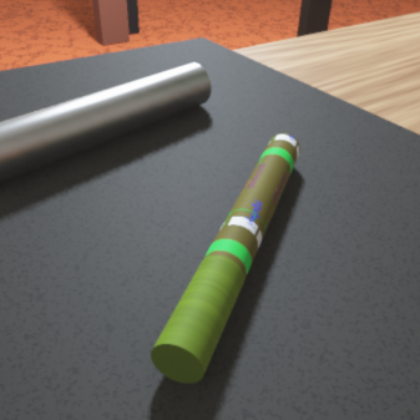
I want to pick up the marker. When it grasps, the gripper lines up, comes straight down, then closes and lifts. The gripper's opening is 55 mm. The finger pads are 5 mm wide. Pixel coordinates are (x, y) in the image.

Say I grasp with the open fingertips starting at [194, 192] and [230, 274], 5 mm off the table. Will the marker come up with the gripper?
No.
